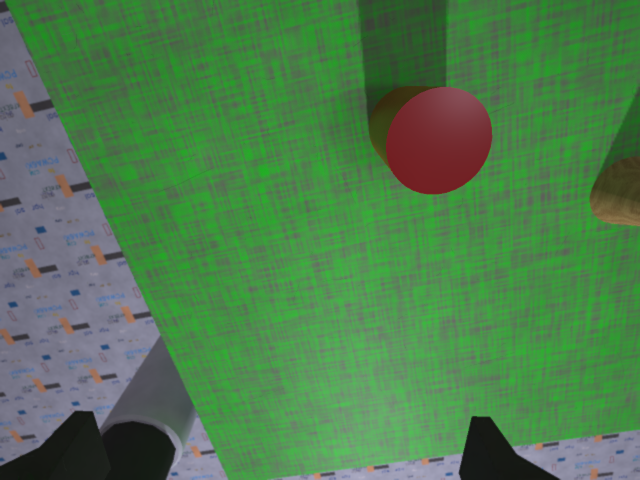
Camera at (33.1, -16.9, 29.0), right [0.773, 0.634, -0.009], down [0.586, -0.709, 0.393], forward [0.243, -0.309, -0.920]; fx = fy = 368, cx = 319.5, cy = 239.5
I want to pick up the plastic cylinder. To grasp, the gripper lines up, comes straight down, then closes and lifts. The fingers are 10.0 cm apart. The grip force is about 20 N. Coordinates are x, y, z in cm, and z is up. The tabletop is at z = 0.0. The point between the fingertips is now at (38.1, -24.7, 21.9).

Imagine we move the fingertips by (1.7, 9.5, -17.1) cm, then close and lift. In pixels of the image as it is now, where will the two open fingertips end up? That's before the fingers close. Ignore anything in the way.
(343, 130) and (501, 132)

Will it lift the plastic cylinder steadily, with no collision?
Yes.
